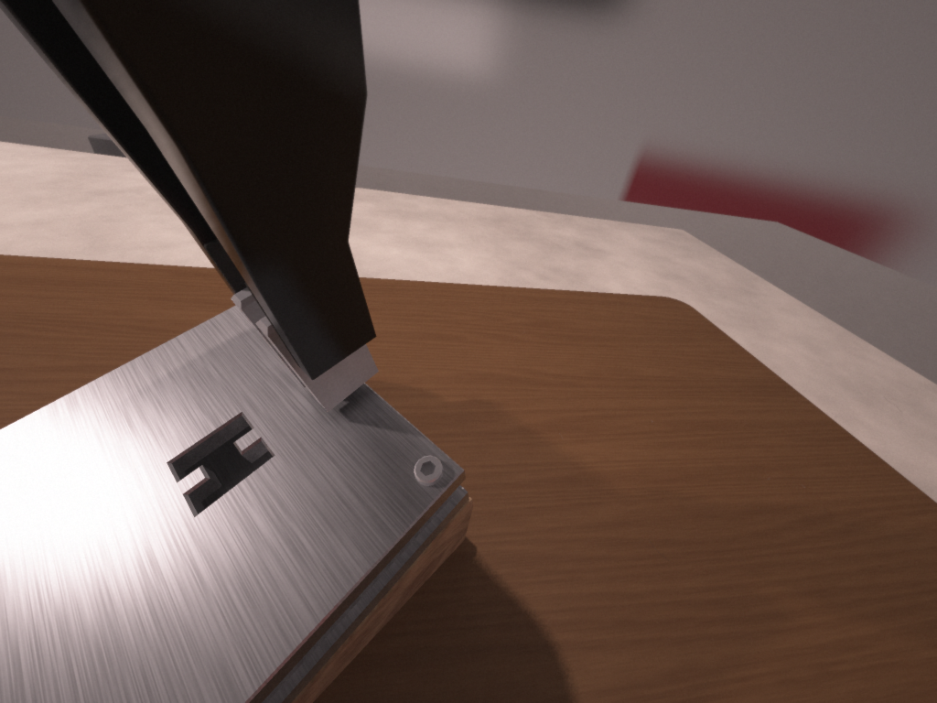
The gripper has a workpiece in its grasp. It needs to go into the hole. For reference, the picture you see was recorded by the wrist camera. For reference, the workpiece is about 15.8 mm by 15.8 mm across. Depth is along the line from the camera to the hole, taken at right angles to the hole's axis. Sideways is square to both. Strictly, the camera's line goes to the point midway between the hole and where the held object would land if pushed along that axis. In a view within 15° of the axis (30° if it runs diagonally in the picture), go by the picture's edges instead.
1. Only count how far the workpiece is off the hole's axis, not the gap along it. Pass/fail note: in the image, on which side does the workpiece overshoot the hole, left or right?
Right

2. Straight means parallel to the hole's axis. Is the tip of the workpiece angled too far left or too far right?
Too far right
